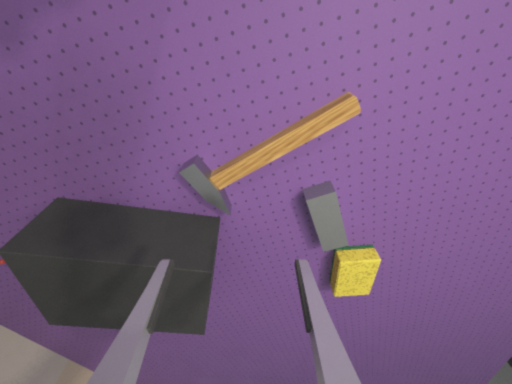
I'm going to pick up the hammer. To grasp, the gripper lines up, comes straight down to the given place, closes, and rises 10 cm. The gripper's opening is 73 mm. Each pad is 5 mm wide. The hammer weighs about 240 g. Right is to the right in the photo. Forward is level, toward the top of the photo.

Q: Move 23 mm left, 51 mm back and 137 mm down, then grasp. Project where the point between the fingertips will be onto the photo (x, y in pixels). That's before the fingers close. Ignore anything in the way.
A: [224, 195]

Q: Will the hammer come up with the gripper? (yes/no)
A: yes
